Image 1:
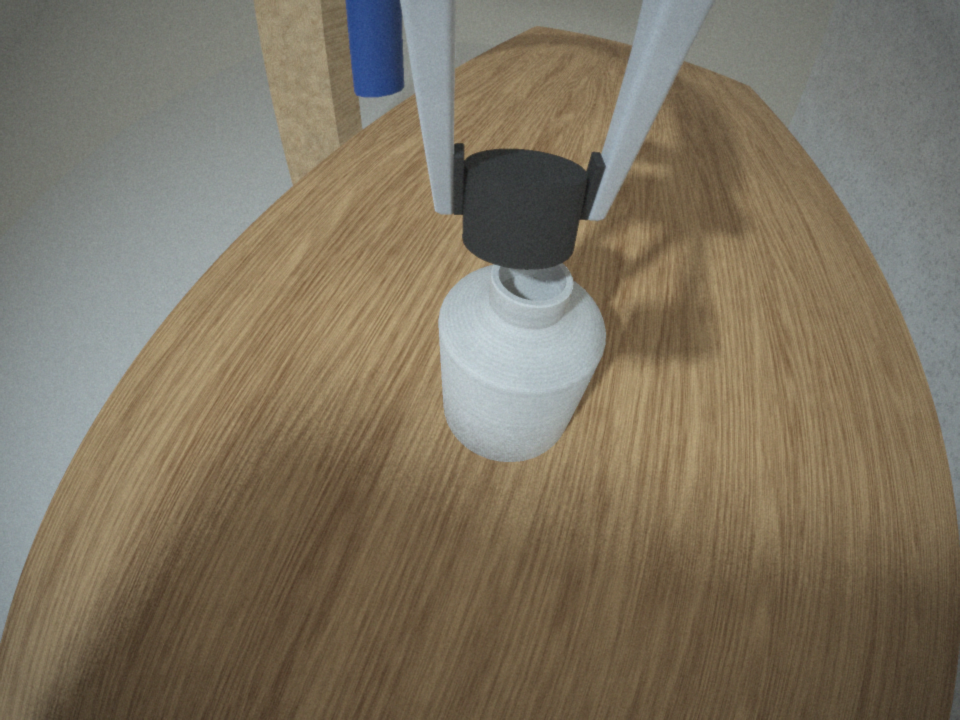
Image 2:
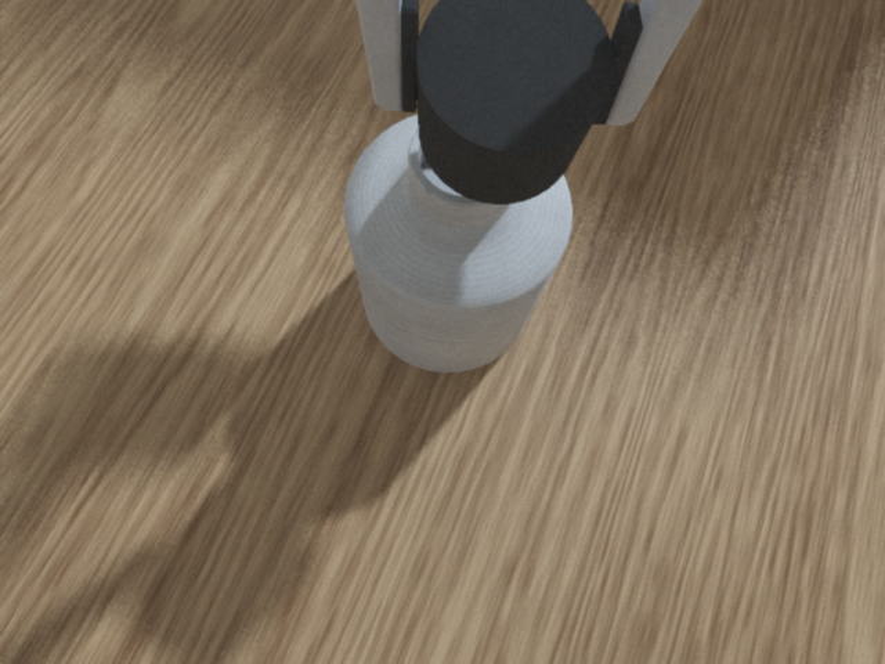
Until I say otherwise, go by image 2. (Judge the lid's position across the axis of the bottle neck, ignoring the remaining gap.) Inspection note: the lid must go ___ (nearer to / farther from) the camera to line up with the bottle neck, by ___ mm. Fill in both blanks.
Farther from, 1.3 mm

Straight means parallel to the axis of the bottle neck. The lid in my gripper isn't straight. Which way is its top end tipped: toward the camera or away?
Toward the camera.

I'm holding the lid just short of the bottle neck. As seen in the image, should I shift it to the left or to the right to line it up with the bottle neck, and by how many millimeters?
To the left, 5.7 mm
